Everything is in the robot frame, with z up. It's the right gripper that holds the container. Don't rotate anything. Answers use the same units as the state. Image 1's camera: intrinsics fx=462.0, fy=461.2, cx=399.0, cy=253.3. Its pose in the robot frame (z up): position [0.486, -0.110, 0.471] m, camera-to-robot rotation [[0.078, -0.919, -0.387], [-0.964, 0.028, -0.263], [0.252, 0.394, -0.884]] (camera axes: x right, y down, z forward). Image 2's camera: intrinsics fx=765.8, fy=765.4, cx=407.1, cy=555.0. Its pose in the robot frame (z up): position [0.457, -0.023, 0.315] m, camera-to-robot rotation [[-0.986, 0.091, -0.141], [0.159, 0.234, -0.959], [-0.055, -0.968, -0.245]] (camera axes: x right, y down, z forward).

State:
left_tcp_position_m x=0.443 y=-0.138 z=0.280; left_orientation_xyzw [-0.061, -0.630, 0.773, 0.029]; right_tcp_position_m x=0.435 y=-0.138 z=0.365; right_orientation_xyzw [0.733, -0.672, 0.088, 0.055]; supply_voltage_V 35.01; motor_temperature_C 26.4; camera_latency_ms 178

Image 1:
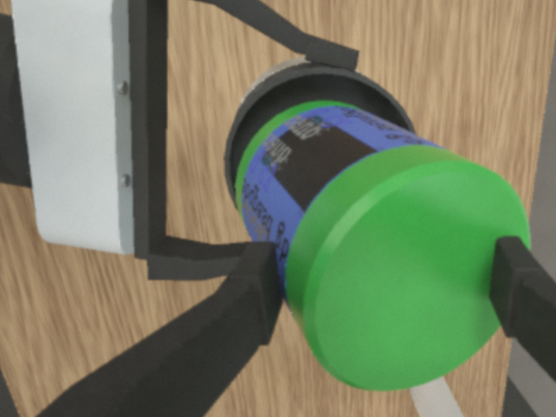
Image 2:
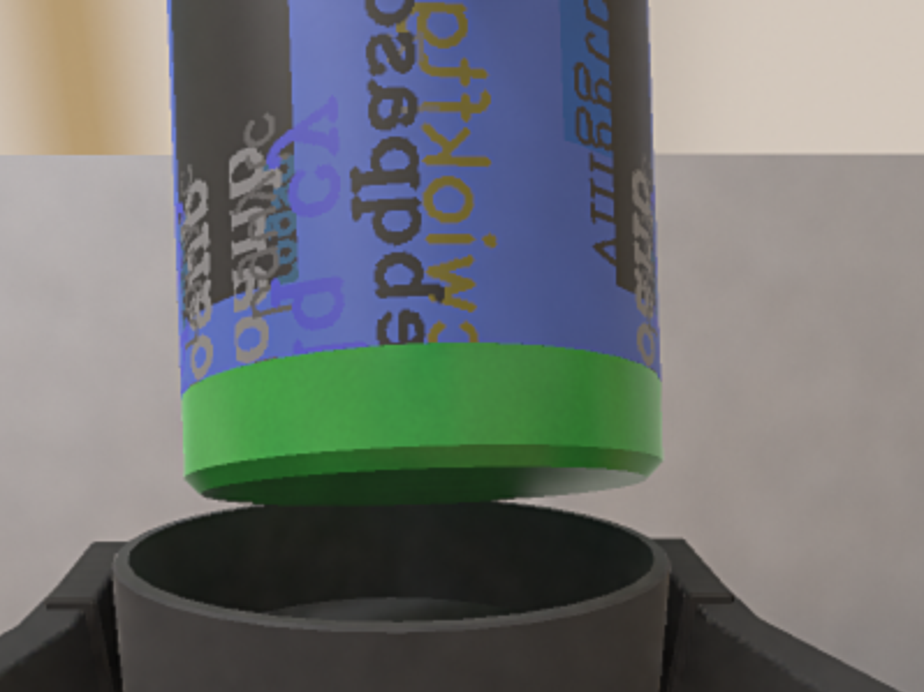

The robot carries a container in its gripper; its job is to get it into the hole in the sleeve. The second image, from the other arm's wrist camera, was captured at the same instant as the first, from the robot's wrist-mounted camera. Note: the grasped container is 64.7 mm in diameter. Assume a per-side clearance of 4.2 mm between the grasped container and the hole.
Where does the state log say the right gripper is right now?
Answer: x=0.435 y=-0.138 z=0.365
